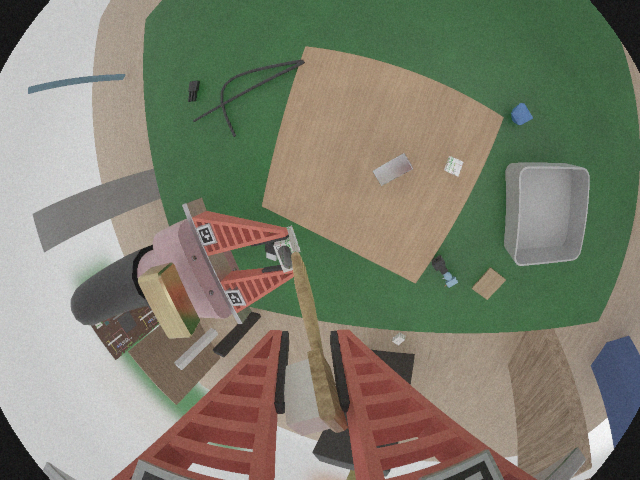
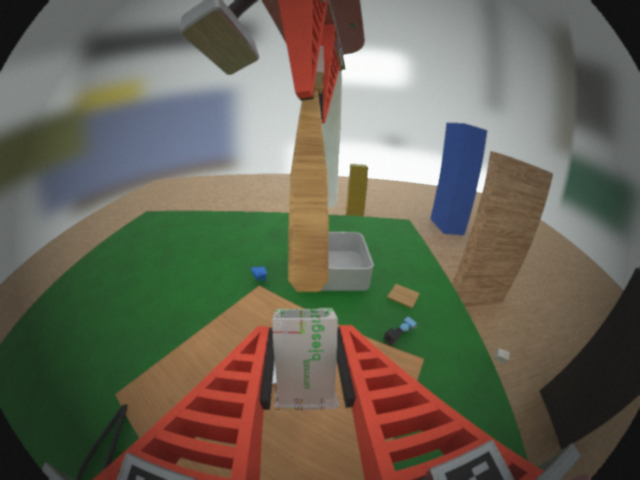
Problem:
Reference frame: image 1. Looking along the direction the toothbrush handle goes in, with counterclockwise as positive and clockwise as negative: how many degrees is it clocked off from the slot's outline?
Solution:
4°
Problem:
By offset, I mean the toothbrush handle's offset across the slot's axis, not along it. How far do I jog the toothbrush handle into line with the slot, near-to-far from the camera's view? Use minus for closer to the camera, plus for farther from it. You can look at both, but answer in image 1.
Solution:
+1.0 mm
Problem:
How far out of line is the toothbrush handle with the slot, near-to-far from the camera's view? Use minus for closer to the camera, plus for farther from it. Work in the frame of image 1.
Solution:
-1.0 mm
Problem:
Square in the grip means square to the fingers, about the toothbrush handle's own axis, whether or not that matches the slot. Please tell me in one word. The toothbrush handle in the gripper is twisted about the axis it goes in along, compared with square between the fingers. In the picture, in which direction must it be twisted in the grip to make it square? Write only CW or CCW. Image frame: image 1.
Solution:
CW
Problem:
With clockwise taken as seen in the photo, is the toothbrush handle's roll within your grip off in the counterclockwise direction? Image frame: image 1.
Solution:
Yes
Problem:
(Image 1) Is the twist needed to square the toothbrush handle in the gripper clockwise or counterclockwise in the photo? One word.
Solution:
clockwise
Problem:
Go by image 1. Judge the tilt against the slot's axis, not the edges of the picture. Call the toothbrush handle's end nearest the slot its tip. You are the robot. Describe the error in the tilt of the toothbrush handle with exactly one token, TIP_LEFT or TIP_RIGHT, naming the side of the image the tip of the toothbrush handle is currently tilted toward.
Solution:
TIP_LEFT
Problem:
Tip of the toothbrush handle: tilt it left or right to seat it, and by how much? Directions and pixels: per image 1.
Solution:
Right by 3°
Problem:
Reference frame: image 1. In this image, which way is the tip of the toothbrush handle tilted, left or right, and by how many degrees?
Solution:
Left, 3 degrees
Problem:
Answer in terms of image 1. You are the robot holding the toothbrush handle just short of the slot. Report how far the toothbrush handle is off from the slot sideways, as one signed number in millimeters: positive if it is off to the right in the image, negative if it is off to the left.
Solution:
+7.9 mm
